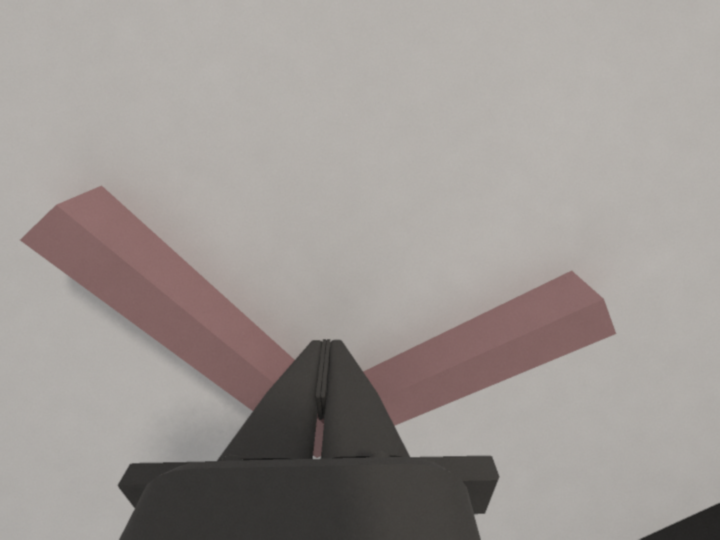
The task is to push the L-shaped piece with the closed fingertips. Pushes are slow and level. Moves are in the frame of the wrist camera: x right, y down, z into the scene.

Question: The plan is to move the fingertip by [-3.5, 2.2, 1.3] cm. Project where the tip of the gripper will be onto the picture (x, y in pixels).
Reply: [250, 393]

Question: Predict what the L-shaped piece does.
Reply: It slides along with almost no turn.

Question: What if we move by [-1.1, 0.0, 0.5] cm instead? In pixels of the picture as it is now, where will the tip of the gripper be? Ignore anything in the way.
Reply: [300, 347]

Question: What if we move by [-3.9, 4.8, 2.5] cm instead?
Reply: [250, 436]

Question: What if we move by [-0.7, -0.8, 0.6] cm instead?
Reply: [312, 327]

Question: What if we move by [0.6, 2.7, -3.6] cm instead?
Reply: [335, 477]
